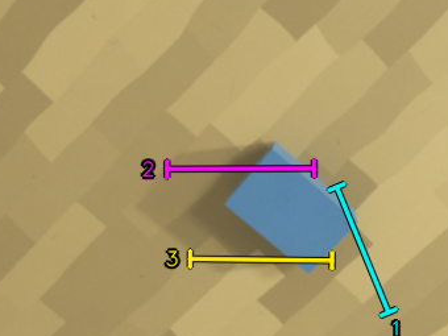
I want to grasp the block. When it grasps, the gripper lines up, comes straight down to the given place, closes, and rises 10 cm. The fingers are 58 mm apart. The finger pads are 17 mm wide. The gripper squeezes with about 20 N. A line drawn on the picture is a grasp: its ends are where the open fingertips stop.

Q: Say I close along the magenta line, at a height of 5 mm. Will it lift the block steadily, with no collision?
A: No.
